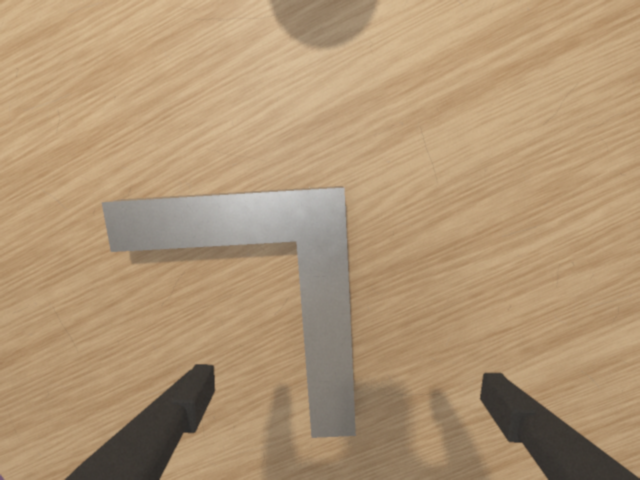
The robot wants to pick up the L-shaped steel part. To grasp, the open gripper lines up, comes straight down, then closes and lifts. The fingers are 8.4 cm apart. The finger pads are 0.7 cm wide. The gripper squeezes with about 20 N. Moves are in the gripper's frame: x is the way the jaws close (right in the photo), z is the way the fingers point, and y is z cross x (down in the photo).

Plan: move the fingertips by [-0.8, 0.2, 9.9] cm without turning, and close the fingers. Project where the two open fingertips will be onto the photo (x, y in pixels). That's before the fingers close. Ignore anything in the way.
[251, 283] and [393, 287]

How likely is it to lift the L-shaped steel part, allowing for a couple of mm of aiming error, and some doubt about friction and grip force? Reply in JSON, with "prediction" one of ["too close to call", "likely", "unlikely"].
{"prediction": "too close to call"}

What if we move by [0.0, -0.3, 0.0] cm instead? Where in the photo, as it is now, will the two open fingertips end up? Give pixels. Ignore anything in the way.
[214, 369] and [481, 376]

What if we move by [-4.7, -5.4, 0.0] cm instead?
[43, 203] and [337, 212]
